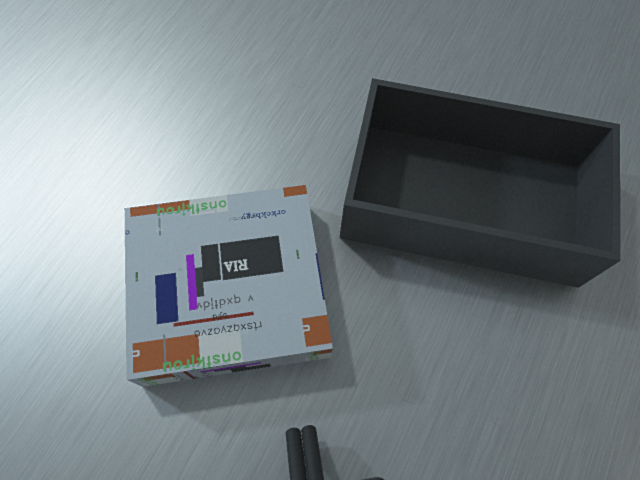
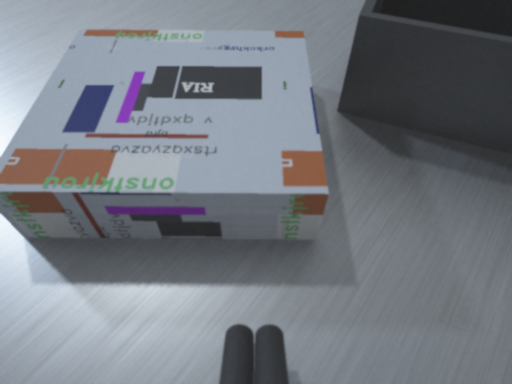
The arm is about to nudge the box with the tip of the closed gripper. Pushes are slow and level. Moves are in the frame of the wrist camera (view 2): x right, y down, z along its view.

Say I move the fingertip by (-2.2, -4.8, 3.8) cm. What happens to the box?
It slides along with almost no turn.

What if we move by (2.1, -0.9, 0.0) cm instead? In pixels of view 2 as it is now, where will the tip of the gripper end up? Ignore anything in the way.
(332, 304)

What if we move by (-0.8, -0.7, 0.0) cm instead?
(222, 314)

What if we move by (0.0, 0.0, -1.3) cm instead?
(254, 361)

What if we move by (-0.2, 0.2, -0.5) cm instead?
(247, 353)

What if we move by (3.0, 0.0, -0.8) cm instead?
(374, 351)
